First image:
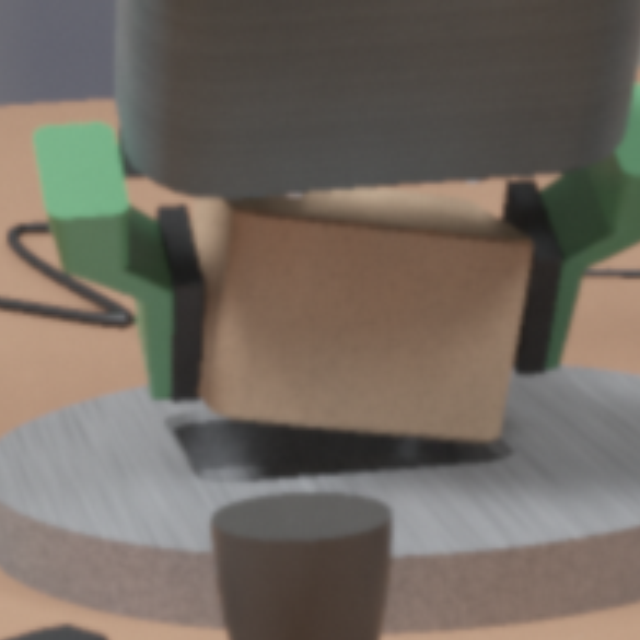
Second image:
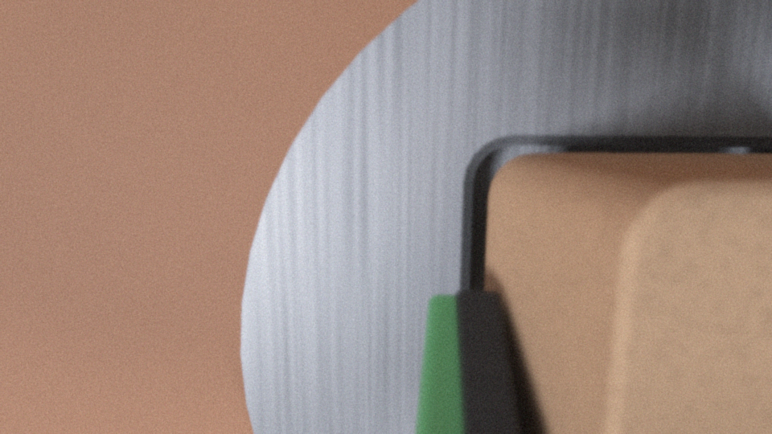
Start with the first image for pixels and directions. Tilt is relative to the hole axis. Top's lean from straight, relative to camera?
2° away from the camera.
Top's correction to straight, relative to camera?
2° toward the camera.
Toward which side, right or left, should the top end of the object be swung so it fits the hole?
left
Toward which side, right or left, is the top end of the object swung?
right
